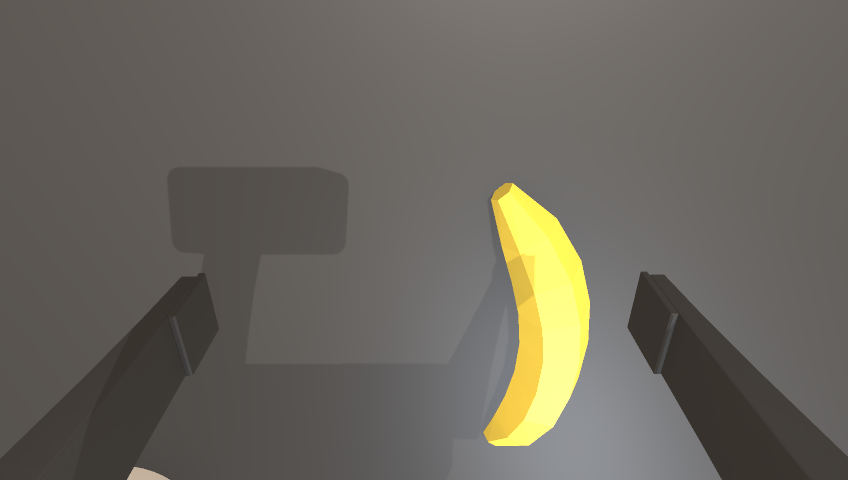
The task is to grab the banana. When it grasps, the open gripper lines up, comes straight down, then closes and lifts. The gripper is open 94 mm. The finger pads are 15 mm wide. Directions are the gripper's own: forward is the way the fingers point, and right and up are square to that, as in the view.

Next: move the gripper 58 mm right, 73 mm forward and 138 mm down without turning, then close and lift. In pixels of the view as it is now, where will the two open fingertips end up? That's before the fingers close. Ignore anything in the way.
[446, 445] and [640, 445]

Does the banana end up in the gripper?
No

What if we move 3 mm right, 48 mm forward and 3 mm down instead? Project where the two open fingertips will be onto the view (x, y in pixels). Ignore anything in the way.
[281, 218] and [583, 217]

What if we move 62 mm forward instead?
[281, 192] and [563, 191]
